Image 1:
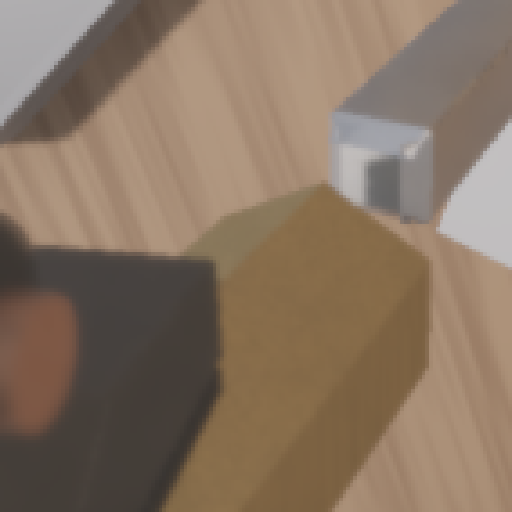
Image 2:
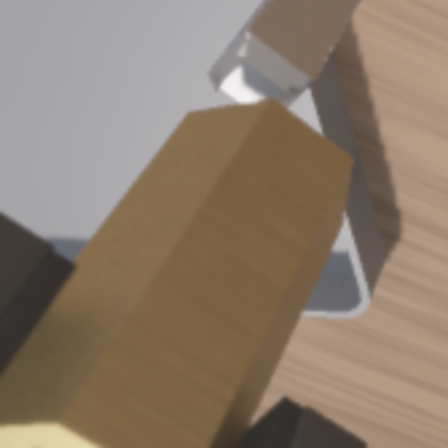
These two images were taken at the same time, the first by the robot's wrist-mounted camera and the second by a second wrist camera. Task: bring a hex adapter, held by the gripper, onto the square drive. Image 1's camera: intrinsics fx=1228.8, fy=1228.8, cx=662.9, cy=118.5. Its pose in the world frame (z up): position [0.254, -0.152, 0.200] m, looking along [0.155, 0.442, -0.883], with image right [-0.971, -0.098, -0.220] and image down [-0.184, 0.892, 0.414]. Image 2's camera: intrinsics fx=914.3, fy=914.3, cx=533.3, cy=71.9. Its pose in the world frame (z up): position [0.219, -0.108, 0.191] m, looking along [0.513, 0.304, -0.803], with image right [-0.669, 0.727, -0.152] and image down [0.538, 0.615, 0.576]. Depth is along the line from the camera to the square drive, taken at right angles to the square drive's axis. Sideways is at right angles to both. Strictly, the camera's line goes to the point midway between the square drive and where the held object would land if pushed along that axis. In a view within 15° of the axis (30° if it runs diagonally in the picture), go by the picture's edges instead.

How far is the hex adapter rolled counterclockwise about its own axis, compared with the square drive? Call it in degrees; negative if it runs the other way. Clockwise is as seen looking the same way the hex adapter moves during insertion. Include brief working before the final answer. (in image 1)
Across its leading end, its midline runs from (229, 267) to (431, 312)
Matched to the square drive, that would run from (229, 267) to (431, 312)
So it's rolled about 0°
=> 0

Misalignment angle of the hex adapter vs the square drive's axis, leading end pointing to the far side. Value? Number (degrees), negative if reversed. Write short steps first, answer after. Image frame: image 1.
Leading end at (329, 289)
10 mm back along its center line: (267, 360)
If it were straight, that would be at (267, 361)
The difference has a component of 0.8 px to the near side
At about 9.71 px/mm, that's 0.8 / 9.71 = 0.1 mm
Its tail end leans asin(0.1 / 10) = 1° that way, so its leading end points to the far side
=> 1

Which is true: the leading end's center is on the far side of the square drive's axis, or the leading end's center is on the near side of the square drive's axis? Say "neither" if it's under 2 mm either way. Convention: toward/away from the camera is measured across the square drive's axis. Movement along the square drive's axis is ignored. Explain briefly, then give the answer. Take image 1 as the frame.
Image 1: leading end at (329, 289), square drive at (370, 178)
Image 2: leading end at (269, 168), square drive at (252, 89)
Let g be the gap along the axis, d the offset away from image 1's camera, and s the offset to the right in image 1
s ≈ 3.6 mm
In image 1 it looks 8.9 mm out along the axis: 0.62 g + 0.79 d - 0.02 s = 8.9
In image 2 it looks 6.1 mm across the axis (right is positive): 0.74 d + 0.67 s = 6.1
Solving: g = 8.1 mm, d = 5.0 mm
=> Far side
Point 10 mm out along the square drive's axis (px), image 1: (315, 236)
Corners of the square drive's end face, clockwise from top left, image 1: (327, 130), (413, 147), (412, 226), (329, 208)
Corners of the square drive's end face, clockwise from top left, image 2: (241, 48), (298, 91), (262, 126), (207, 86)
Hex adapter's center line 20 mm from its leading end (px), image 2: (182, 312)
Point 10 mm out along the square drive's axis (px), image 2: (214, 145)
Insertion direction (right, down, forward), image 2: [0.15, -0.58, 0.80]
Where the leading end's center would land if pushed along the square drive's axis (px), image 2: (296, 121)
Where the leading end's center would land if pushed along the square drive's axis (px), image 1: (371, 240)
